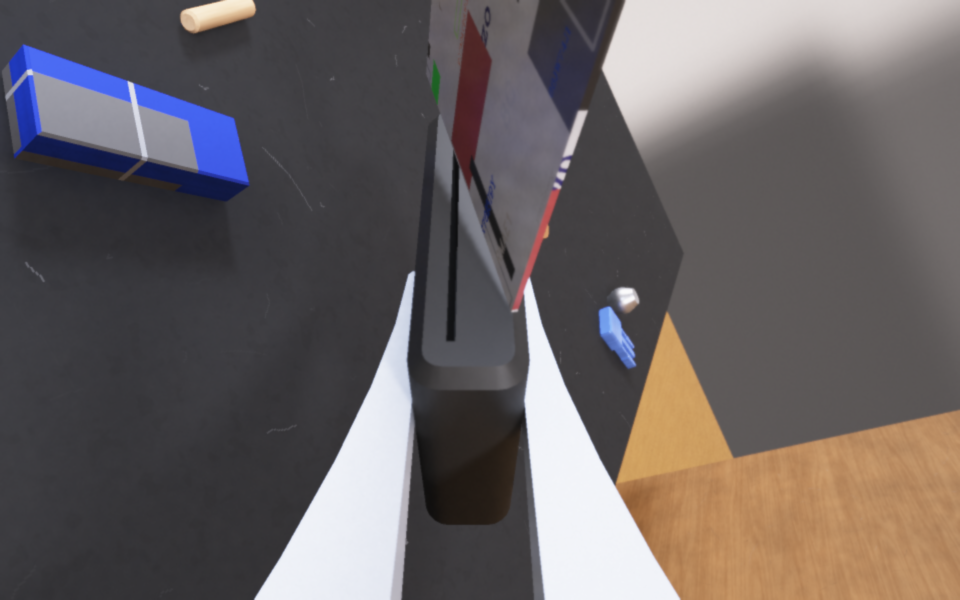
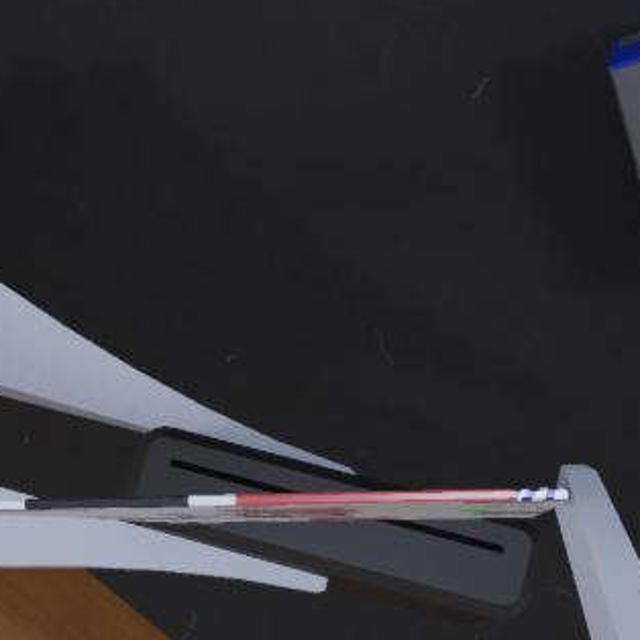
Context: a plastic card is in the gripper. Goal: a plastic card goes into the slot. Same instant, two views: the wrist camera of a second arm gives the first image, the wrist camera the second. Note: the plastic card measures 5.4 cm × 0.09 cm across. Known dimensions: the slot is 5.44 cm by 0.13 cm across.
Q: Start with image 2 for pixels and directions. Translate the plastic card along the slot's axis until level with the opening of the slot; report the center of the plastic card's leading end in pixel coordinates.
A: [351, 520]

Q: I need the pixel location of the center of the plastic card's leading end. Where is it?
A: [352, 517]

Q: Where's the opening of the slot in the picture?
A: [335, 505]

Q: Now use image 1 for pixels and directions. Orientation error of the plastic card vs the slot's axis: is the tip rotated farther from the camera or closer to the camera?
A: Farther

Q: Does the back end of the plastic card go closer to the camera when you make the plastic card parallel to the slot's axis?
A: No

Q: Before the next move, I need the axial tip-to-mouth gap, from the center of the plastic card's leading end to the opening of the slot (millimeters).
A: 4.6 mm

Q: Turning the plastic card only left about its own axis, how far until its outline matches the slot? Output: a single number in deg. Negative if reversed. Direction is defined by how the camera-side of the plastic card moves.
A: +15

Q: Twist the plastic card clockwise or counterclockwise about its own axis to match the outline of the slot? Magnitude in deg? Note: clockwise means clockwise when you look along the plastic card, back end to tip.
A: Clockwise, 15°

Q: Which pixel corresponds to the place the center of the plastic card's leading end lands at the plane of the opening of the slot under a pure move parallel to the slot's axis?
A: [464, 198]

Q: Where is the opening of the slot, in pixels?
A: [454, 210]

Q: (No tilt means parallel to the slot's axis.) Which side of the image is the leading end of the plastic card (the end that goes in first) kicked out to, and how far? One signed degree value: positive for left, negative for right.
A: 7°

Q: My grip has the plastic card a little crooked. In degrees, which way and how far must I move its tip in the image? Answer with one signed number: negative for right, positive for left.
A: -7°

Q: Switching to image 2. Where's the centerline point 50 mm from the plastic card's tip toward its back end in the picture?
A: [299, 510]

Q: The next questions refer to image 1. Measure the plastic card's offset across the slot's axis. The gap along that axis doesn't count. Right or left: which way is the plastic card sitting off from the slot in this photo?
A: right

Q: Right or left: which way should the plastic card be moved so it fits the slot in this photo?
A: left

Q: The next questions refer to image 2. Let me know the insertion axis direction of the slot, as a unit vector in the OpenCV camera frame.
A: [0.06, 0.08, 0.99]

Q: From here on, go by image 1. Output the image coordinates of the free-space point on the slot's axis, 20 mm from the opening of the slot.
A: [452, 95]

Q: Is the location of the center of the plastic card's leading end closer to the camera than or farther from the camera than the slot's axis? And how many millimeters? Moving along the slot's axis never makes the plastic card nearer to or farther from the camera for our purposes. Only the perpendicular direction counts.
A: Farther, 3.1 mm

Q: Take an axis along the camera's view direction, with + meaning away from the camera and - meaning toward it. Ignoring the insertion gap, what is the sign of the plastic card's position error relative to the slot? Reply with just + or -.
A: +

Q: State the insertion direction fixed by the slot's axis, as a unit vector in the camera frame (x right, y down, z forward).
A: [-0.01, 0.67, 0.75]

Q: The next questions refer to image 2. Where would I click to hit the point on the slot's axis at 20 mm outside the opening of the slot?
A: [336, 488]

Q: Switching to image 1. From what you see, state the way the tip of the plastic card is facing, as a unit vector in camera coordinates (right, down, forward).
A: [-0.14, 0.57, 0.81]

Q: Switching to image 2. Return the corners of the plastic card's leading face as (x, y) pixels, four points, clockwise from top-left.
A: [190, 517], [523, 511], [523, 517], [190, 522]

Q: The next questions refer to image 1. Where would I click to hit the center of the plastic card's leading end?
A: [464, 175]

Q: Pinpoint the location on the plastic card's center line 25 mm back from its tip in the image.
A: [488, 25]

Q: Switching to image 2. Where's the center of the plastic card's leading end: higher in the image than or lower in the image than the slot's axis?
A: Lower

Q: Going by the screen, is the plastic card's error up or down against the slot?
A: The error is down on the screen.
